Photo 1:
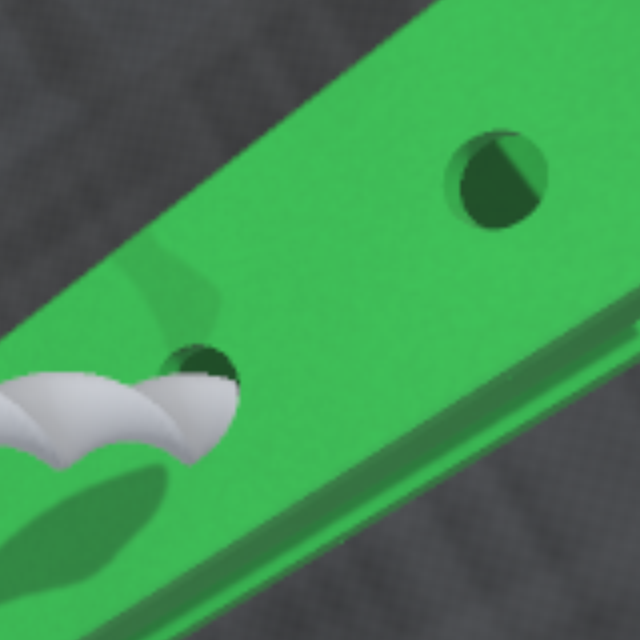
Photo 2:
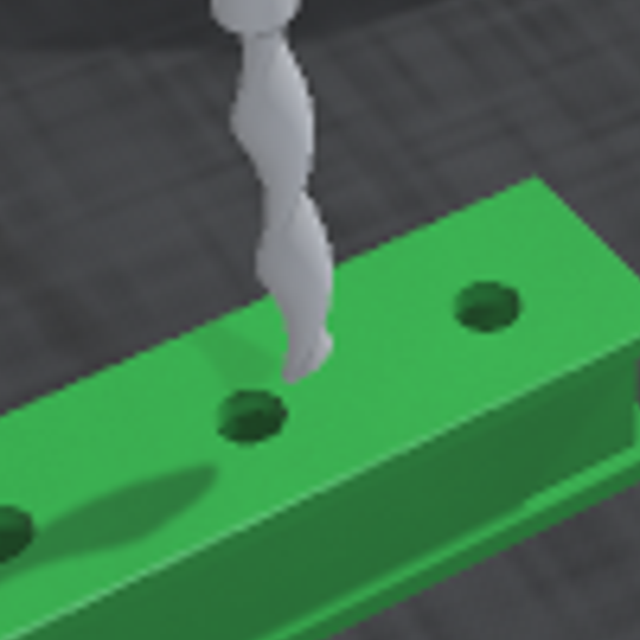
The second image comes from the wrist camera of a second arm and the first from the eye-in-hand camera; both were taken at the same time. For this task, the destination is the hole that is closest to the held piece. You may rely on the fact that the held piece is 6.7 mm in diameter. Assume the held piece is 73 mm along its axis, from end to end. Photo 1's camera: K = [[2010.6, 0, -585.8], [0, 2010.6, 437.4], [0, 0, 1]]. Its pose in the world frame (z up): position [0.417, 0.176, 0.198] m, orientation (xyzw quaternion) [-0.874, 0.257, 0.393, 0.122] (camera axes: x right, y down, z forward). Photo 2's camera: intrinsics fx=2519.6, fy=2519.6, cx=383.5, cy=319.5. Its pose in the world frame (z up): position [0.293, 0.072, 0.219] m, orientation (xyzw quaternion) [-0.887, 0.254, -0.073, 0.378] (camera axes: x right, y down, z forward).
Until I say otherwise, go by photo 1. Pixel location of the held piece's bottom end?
(210, 419)

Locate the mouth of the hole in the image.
(196, 388)

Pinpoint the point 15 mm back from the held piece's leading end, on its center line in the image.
(98, 420)

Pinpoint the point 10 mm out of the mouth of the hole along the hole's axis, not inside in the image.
(130, 385)

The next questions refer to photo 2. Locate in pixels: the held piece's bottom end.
(307, 358)

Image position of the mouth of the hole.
(250, 416)

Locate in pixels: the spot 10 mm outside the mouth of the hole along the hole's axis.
(239, 341)

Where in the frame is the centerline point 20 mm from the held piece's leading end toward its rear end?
(283, 197)

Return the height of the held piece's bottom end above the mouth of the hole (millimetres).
10.4

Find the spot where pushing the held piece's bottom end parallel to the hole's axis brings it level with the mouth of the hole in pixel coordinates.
(316, 436)

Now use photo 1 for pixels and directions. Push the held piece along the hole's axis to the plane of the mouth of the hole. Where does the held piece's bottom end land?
(276, 422)

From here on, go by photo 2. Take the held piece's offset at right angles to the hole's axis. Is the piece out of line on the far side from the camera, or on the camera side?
On the camera side, 3.7 mm.

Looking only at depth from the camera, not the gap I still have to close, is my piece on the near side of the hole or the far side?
It's on the near side.

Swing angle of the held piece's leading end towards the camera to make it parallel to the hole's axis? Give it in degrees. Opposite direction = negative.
1.2

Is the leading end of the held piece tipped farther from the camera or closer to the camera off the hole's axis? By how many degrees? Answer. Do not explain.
1.2° farther

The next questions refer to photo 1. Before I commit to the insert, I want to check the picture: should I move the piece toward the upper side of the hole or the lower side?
Move it toward the upper side in the picture.

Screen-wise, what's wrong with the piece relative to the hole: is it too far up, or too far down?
It's too far down on the screen.
